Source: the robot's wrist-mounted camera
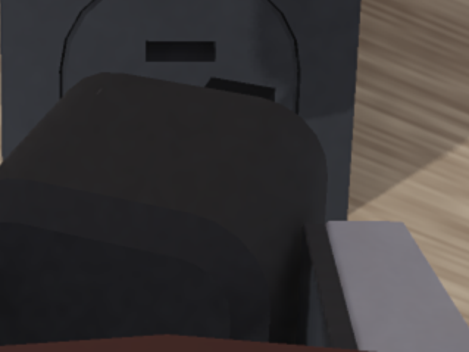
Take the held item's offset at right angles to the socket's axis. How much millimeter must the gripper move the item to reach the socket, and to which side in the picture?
5.6 mm to the left
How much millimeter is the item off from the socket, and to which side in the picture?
5.6 mm to the right
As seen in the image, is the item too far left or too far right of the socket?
Too far right
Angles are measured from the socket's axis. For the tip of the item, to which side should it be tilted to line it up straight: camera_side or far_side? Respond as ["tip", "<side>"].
["tip", "camera_side"]
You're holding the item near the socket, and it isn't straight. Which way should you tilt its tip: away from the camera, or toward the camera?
toward
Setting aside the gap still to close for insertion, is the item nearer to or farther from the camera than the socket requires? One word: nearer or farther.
farther
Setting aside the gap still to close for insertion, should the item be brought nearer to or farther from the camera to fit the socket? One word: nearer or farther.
nearer
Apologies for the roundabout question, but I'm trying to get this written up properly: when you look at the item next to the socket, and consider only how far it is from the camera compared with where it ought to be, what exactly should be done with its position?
Move it closer to the camera
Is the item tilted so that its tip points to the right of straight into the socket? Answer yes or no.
yes
